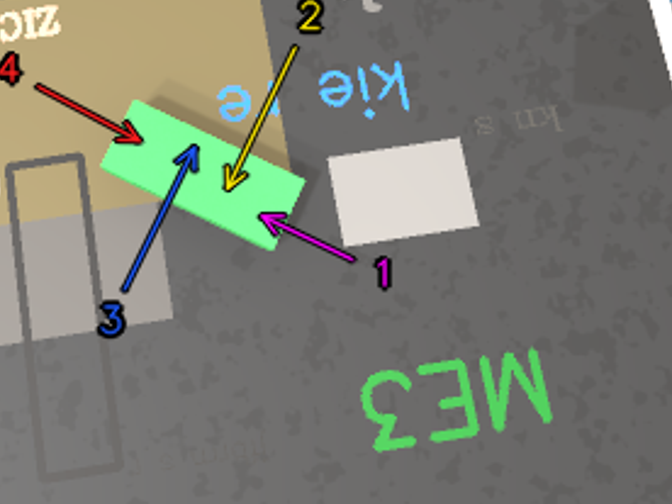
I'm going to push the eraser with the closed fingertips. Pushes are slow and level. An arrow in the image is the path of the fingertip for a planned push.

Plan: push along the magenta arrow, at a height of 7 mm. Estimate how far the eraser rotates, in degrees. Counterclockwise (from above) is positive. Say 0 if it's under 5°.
0
